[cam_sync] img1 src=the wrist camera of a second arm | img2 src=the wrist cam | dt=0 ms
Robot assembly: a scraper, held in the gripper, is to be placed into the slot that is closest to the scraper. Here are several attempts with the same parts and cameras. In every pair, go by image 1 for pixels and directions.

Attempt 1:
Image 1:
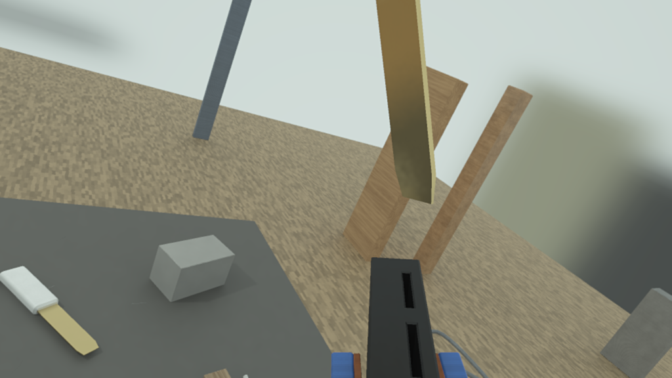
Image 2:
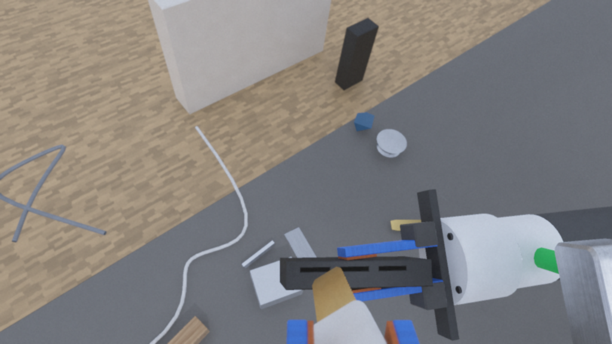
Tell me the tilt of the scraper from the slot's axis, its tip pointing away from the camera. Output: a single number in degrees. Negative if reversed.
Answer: -7
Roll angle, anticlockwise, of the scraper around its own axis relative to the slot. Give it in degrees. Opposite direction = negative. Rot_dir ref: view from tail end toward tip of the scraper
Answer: 32
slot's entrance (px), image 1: (407, 288)

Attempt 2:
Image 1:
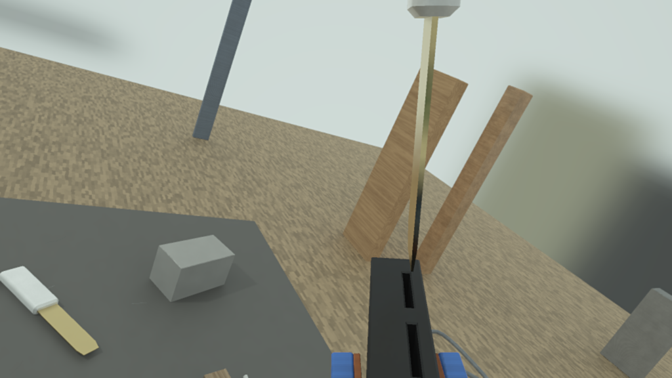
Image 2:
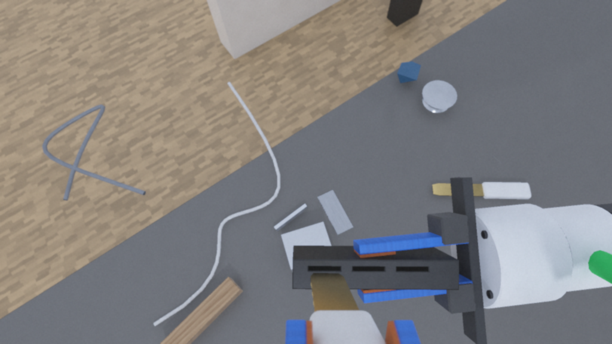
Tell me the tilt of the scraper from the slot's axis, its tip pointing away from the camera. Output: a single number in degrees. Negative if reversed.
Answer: 0
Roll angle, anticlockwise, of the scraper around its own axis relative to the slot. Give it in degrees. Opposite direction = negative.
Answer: 0
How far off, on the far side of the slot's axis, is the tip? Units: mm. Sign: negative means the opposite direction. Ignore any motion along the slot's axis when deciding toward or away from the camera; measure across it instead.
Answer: 0.0
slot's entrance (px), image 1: (407, 288)

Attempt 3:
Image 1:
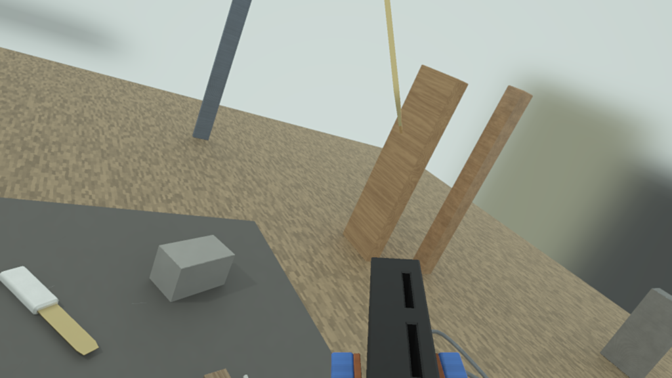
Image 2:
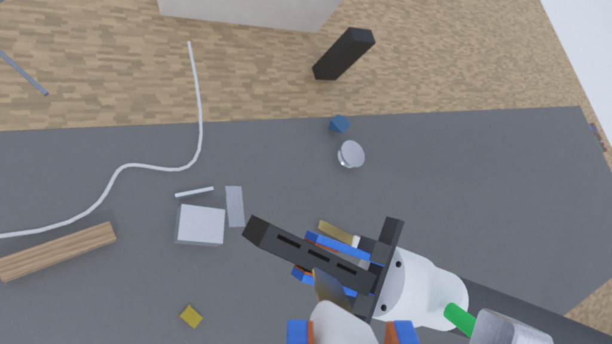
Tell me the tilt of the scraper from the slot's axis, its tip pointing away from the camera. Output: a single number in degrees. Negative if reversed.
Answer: -21
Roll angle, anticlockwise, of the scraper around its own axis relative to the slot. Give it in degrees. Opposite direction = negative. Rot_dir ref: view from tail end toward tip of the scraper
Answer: -3
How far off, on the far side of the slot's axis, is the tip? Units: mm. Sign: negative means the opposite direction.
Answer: -4.2
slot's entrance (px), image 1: (407, 288)

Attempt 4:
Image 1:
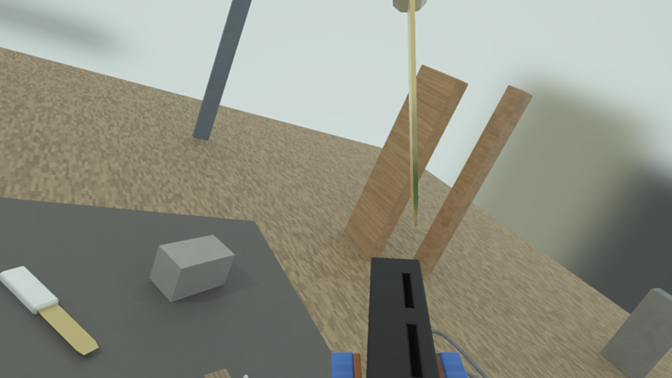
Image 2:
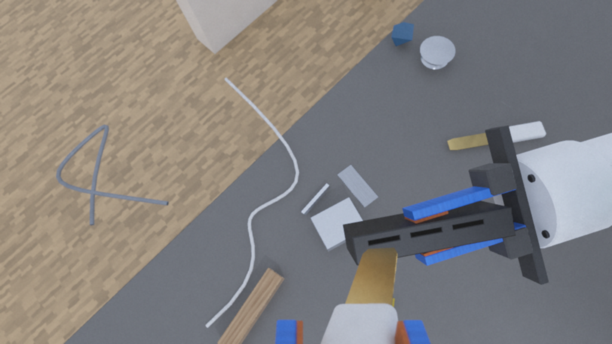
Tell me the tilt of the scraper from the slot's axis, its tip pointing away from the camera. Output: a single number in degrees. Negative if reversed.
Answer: -18
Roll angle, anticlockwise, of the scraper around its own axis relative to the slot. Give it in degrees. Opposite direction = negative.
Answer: -2
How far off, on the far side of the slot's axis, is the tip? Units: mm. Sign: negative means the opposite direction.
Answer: 6.4
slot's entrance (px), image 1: (407, 288)
